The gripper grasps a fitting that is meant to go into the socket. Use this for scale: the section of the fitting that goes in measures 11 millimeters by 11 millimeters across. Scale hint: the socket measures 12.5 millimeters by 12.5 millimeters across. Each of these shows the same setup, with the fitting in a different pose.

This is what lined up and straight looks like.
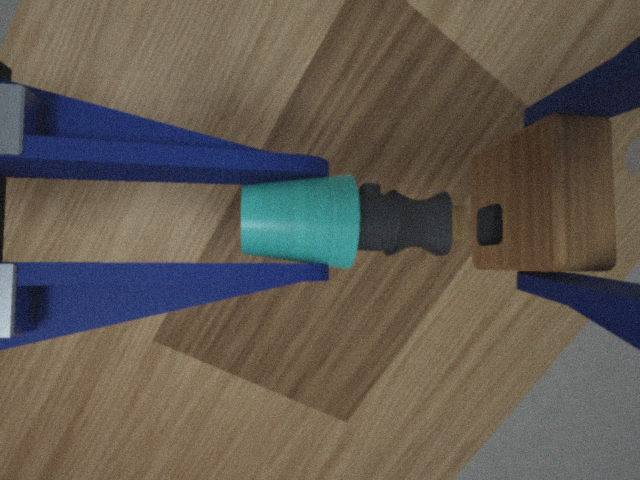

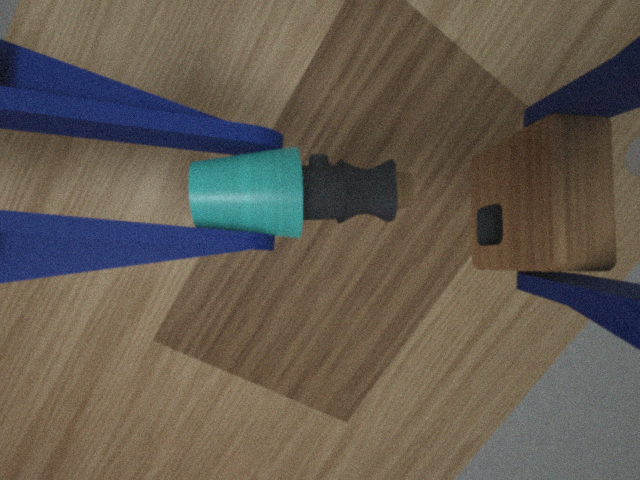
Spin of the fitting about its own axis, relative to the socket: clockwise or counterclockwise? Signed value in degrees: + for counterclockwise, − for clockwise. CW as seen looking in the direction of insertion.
-4

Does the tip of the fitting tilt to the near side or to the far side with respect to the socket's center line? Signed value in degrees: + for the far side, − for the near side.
1

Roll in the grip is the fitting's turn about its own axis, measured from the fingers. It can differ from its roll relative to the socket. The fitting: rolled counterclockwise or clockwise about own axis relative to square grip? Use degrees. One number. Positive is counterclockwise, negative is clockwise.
0

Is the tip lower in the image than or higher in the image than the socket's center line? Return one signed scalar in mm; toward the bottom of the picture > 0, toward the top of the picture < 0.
-10.3

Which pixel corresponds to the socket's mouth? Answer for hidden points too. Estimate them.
(488, 225)

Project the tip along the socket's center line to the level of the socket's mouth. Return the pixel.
(477, 193)

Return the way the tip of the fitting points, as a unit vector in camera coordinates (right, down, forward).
[0.99, -0.04, 0.15]

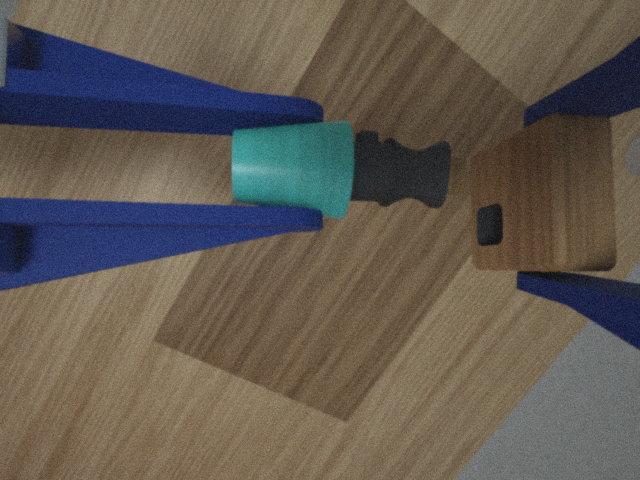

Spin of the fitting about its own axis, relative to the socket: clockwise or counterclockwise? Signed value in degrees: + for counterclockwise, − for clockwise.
-13

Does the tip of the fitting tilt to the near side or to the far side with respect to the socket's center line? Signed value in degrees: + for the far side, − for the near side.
0

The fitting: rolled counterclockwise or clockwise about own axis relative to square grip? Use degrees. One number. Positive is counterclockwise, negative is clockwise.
-13

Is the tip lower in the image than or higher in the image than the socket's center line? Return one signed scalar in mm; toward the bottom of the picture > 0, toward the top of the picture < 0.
-14.9

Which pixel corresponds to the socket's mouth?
(488, 225)

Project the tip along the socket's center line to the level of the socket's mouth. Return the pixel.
(493, 178)

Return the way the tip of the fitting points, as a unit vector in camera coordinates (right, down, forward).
[0.99, 0.01, 0.14]
